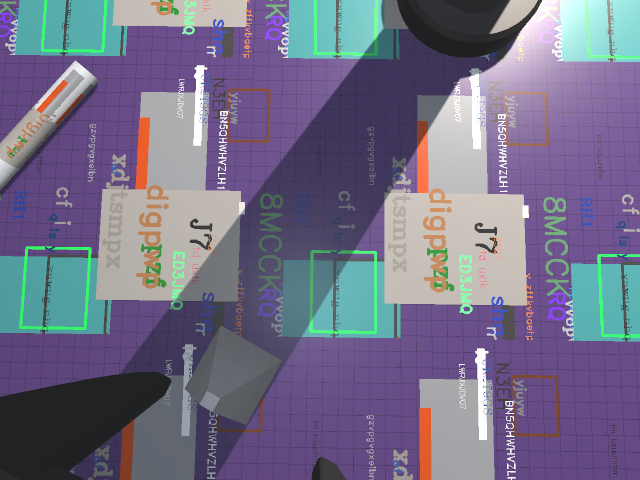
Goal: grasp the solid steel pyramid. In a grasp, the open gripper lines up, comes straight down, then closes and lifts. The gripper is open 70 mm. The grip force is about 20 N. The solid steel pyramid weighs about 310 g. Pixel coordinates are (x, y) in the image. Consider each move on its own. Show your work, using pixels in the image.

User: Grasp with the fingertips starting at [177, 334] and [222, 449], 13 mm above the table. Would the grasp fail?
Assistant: Way in: clear.
The fingers overlap it by 21 mm from their tips.
They meet a corner or a slope.
That's too steep for friction to hold.
Answer: Yes.

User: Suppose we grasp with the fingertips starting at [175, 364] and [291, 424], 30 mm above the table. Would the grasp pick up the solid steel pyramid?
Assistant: Way in: clear.
The fingers overlap it by 23 mm from their tips.
Width at the pads: 22 mm
Once gripped, the pads press on it about 20° from head-on.
Weight: about 310 g
Center of mass: [227, 381], 0 mm horizontally from the middle of where it's gripped
The pads can hold that.
Answer: Yes.

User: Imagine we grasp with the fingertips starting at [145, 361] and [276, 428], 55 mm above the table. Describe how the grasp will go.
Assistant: Way in: clear.
Between the pads: nothing. They close 3 mm short of it.
Answer: The fingers miss it, and close on air.

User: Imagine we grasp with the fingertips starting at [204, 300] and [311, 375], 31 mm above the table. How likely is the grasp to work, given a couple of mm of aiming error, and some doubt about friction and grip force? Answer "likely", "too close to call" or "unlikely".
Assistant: Way in: clear.
Between the pads: nothing. They close 17 mm to the side of it.
Answer: unlikely

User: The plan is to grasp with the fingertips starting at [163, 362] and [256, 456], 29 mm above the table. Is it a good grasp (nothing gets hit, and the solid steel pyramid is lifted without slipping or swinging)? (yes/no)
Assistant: Way in: clear.
The fingers overlap it by 14 mm from their tips.
They meet a corner or a slope.
That's too steep for friction to hold.
Answer: no
